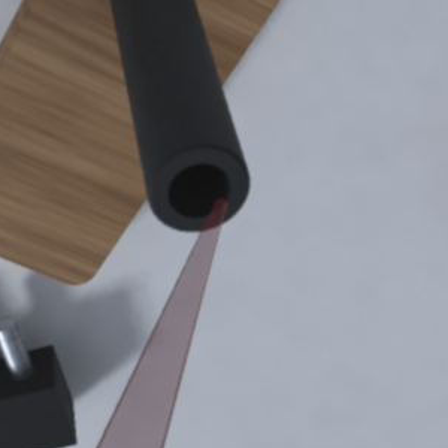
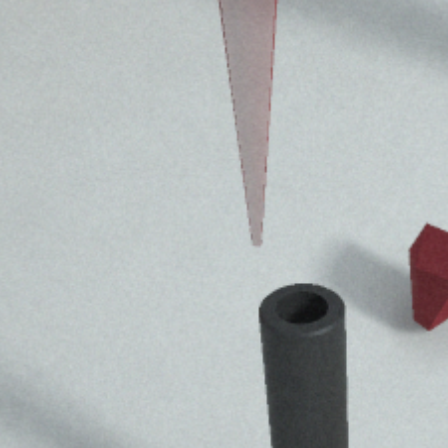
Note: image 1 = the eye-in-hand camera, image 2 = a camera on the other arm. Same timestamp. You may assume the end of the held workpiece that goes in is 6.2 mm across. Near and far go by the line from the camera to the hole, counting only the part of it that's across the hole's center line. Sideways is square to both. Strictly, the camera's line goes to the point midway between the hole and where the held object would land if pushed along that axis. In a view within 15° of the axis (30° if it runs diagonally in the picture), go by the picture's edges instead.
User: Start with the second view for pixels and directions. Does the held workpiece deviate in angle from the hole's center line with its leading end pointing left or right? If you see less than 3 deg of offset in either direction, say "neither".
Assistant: neither
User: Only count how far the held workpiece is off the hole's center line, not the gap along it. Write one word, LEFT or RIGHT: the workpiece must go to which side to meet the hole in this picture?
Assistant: RIGHT
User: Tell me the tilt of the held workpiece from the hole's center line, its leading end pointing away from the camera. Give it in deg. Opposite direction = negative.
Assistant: +20
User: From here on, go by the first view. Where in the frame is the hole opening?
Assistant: [199, 191]
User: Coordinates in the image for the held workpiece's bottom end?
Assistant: [221, 203]
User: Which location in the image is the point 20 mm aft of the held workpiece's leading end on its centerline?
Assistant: [177, 321]
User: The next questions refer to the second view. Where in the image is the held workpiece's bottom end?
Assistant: [256, 243]
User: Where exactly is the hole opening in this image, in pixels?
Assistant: [301, 307]
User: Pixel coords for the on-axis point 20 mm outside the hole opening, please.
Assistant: [294, 178]
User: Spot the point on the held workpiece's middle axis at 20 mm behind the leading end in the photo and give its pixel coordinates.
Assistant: [252, 135]
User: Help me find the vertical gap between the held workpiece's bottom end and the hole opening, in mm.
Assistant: 10.7
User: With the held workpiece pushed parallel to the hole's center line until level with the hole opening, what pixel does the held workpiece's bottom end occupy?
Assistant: [262, 309]
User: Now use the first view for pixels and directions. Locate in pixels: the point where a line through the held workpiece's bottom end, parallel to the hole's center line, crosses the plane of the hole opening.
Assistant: [206, 150]
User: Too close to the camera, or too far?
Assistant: Too close.
